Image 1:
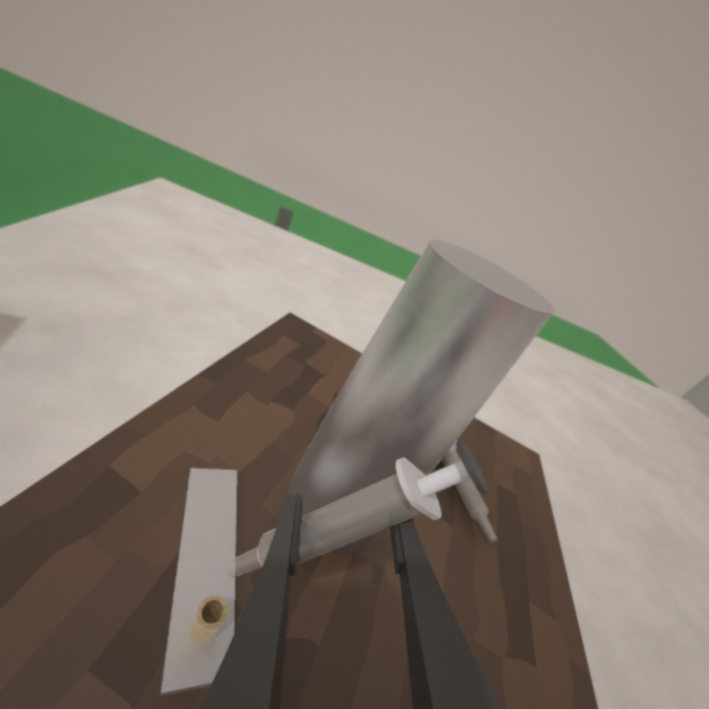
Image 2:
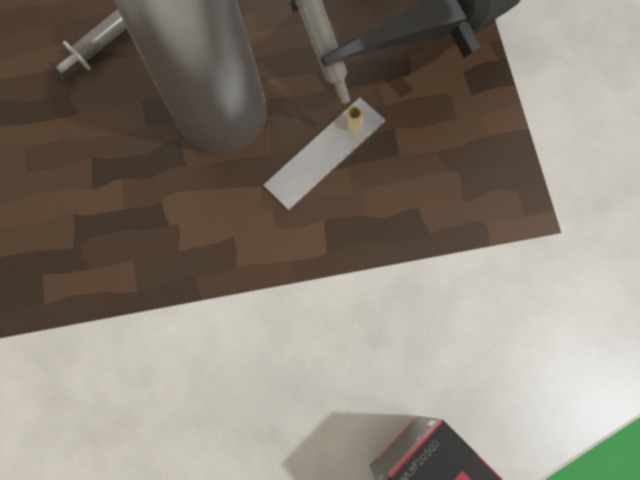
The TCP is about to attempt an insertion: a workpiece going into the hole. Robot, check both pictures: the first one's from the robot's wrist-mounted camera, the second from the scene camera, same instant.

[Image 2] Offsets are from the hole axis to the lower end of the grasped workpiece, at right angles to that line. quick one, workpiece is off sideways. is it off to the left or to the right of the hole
to the left
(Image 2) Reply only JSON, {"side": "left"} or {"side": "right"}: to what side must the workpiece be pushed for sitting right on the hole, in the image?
{"side": "right"}
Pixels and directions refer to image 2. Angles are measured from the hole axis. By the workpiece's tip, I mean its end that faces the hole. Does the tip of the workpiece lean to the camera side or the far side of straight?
It leans to the camera side, by 28°.
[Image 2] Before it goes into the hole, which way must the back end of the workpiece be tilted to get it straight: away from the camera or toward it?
The back end must be tilted 28° toward the camera.
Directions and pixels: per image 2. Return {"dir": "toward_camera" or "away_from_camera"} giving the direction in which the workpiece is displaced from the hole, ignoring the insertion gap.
{"dir": "toward_camera"}
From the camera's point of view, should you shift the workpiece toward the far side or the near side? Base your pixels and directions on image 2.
The far side
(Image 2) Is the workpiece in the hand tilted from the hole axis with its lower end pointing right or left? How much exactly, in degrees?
right, 19°
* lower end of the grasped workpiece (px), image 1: (232, 568)
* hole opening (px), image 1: (212, 611)
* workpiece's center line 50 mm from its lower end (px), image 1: (367, 511)
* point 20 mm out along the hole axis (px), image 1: (225, 584)
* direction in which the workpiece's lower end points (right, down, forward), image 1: [-0.84, 0.48, 0.26]
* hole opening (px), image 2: (354, 113)
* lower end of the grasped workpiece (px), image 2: (345, 100)
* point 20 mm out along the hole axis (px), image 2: (355, 95)
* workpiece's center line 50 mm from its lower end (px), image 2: (313, 14)
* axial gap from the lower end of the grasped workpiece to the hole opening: 17.6 mm
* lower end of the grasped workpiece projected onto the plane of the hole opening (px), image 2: (345, 116)
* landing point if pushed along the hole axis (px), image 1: (220, 592)
